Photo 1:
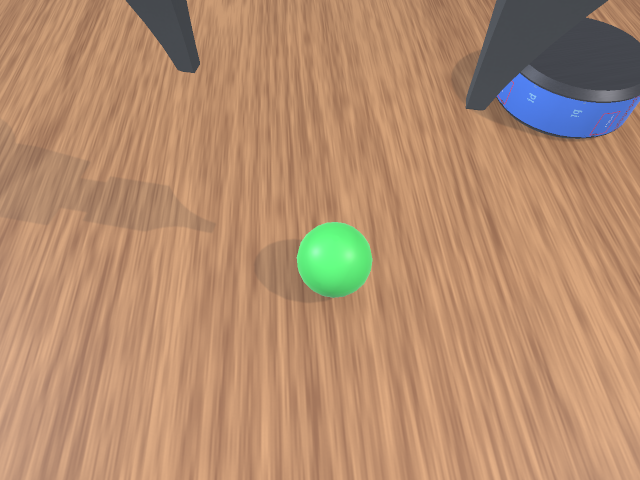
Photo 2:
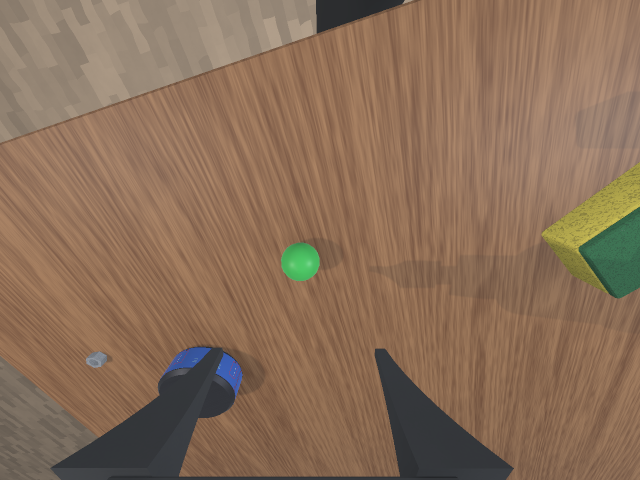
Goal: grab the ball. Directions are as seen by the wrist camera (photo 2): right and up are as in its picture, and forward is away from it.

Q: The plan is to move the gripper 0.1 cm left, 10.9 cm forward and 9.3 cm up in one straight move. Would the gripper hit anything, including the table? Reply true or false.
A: true
